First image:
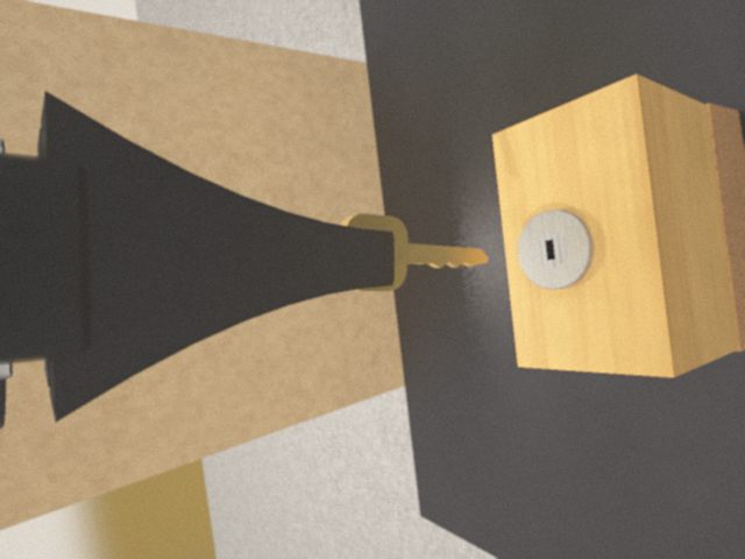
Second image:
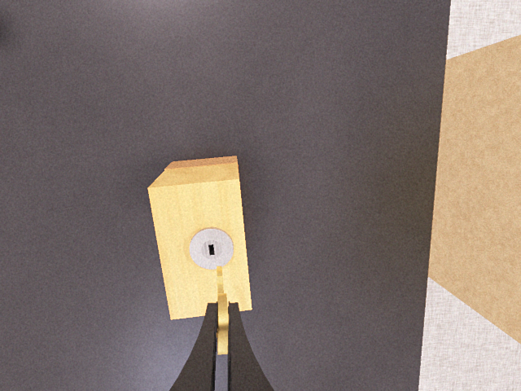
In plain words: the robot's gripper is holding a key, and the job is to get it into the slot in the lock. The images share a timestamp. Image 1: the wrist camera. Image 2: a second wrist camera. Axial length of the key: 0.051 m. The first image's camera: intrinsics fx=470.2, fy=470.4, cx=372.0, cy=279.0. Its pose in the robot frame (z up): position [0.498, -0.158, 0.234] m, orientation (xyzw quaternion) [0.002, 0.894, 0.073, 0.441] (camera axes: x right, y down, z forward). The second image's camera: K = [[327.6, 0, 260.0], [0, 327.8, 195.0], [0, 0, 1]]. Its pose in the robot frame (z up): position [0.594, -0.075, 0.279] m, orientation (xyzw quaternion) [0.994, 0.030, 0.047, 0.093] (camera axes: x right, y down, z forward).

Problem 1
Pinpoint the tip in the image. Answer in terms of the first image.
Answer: (484, 259)
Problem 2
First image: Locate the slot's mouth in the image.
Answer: (550, 249)
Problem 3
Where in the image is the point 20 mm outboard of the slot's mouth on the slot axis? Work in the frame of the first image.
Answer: (512, 251)
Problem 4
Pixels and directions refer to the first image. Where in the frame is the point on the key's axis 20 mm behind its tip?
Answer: (434, 256)
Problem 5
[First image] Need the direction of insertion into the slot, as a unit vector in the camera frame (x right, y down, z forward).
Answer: [0.80, -0.06, 0.60]
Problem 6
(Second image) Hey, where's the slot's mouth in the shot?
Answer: (211, 249)
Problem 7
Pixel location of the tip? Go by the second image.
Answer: (219, 267)
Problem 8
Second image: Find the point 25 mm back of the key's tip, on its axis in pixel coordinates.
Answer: (220, 297)
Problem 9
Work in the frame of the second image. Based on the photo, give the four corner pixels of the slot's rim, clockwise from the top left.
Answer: (208, 244), (213, 244), (214, 254), (209, 255)
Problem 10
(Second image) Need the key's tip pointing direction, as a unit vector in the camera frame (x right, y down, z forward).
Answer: [-0.15, -0.33, 0.93]
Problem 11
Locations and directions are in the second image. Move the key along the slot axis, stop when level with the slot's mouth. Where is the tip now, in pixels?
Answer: (220, 245)
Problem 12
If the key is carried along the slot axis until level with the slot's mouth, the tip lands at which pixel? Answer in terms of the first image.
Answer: (536, 257)
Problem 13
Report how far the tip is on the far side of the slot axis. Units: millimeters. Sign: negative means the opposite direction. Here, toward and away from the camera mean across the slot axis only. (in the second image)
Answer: -2.8
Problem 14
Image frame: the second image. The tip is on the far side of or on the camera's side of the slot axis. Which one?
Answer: camera's side
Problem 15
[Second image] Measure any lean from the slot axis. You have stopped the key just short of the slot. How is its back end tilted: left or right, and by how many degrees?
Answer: Right, 3°
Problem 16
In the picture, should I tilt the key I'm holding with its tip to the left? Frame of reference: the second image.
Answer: No
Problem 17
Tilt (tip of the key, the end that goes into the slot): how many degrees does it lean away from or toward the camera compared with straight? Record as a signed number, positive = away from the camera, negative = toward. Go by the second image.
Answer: -4°
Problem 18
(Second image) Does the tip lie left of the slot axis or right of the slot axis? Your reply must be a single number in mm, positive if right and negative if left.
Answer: 5.0
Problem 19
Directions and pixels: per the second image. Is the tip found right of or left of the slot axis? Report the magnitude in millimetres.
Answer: 5.0 mm right
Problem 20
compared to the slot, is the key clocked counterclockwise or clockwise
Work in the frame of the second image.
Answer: clockwise
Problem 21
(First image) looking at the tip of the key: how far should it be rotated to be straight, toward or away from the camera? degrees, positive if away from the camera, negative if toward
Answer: +3°
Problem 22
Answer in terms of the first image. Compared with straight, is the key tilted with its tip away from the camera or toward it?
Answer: It's tilted with its tip toward the camera.
